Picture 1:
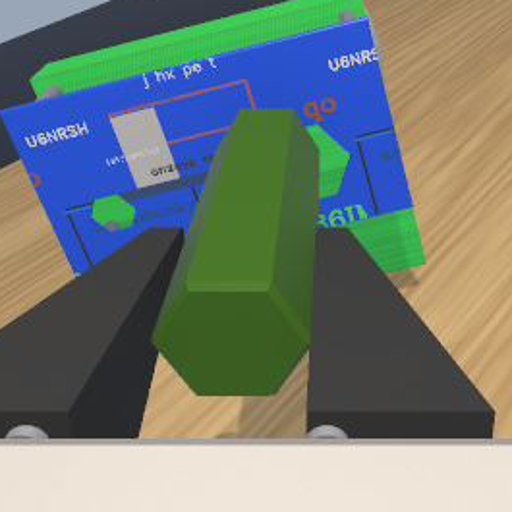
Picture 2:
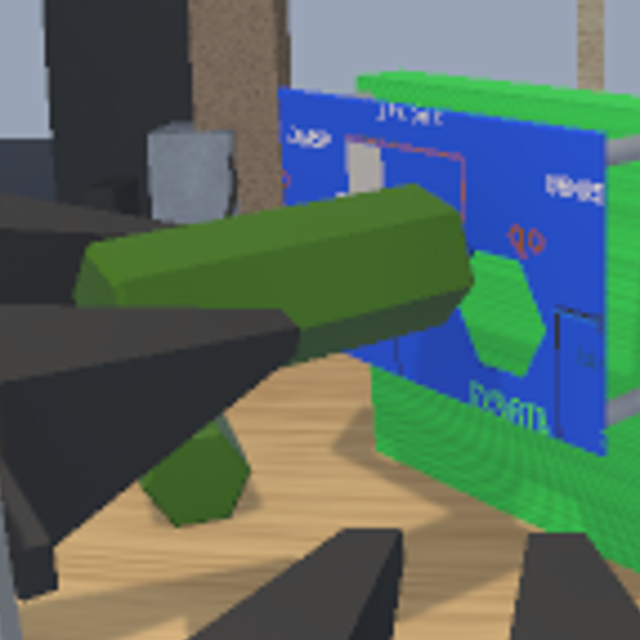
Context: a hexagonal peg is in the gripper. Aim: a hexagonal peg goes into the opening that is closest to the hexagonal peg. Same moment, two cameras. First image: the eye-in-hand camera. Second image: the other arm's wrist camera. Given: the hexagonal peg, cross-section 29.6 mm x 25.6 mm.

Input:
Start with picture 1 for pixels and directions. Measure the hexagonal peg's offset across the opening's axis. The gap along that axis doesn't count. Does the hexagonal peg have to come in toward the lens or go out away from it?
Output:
out

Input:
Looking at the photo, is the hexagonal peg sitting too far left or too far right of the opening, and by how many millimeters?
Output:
Too far left, 11 mm

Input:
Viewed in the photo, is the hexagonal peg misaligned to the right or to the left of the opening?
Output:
Left

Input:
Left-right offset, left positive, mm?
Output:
11 mm

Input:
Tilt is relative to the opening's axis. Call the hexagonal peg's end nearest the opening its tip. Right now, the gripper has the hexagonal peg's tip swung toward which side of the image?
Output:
Right

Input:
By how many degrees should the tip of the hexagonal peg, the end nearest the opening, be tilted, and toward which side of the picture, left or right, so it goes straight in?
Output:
3° to the left

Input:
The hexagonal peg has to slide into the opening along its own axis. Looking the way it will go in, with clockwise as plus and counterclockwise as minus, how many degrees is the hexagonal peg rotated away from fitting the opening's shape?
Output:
+14°

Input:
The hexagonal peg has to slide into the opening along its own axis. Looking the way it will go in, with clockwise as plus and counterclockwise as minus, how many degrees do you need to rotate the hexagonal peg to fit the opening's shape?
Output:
-14°
